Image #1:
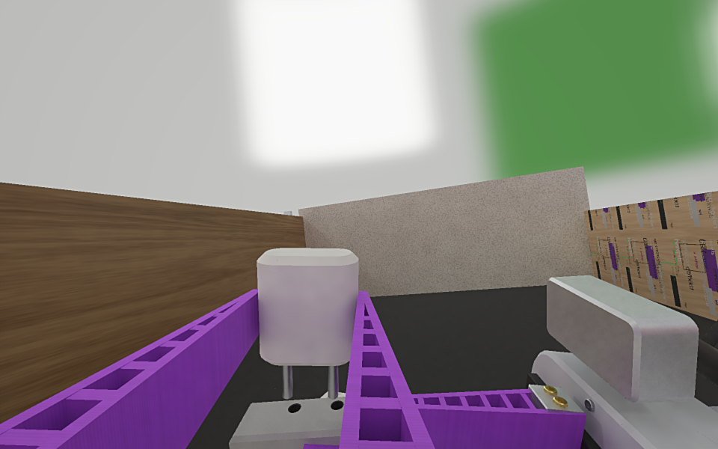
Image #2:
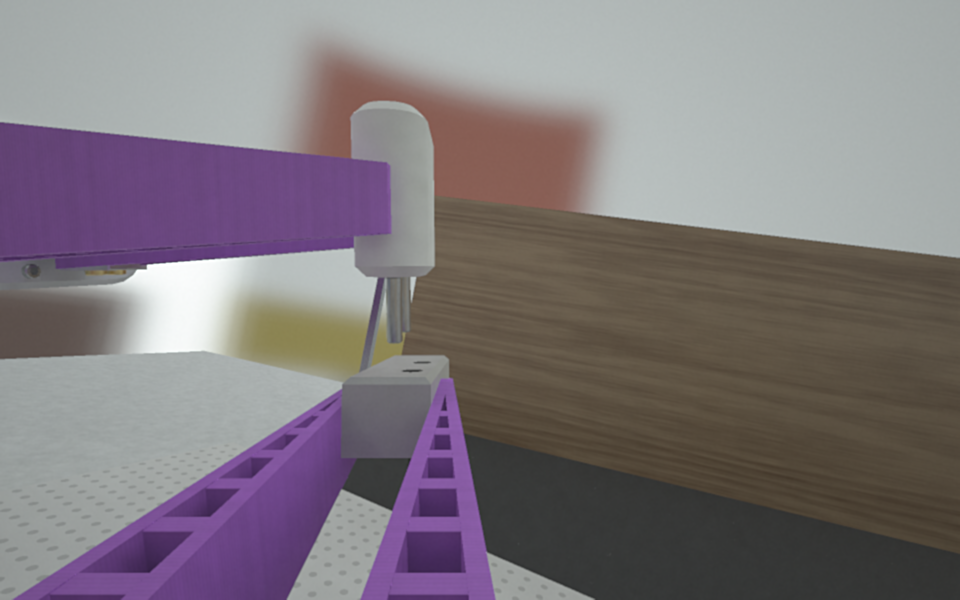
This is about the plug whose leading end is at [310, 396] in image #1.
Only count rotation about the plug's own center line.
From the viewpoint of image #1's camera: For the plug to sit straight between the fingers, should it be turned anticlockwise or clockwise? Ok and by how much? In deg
1.9 degrees clockwise
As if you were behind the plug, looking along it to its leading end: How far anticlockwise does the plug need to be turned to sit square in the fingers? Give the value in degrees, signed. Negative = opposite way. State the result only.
-1.9
